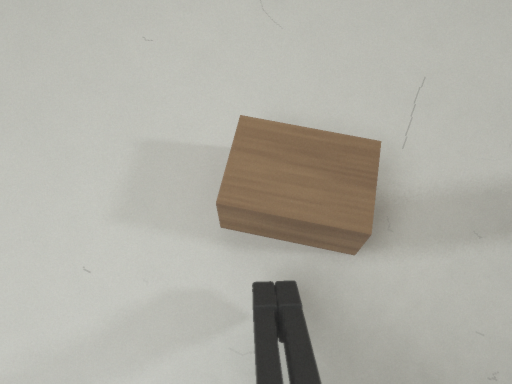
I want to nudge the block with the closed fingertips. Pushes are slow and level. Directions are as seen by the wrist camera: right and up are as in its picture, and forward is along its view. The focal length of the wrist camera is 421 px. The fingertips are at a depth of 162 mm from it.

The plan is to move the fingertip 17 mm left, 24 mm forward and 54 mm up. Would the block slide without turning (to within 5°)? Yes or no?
No
